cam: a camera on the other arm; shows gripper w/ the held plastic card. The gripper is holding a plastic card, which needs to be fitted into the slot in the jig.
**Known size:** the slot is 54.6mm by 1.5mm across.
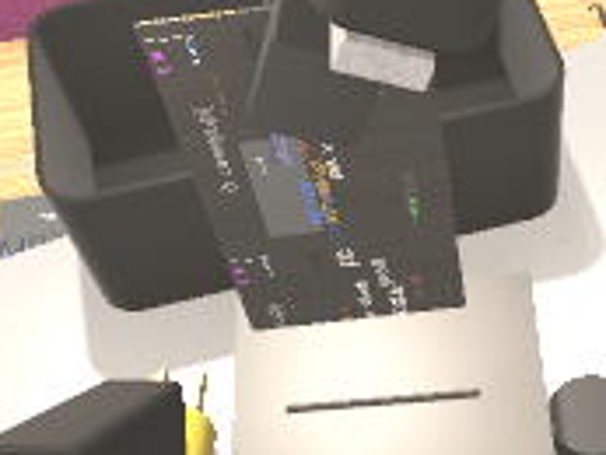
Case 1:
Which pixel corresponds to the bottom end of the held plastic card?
(359, 318)

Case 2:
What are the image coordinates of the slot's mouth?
(382, 401)

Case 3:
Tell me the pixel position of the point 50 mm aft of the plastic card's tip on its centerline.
(317, 159)

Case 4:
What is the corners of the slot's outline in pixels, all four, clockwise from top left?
(290, 407), (475, 391), (475, 395), (290, 411)

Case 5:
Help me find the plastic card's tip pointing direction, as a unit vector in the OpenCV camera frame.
[0.10, 0.61, 0.79]

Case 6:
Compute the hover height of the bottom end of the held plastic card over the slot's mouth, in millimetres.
42.1 mm

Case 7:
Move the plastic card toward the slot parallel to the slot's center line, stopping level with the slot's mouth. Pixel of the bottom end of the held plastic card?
(378, 402)

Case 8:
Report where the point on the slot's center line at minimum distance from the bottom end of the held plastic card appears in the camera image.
(364, 317)

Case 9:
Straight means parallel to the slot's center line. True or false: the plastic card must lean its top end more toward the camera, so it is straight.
True

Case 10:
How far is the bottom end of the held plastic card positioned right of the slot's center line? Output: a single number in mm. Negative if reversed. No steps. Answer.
-1.3
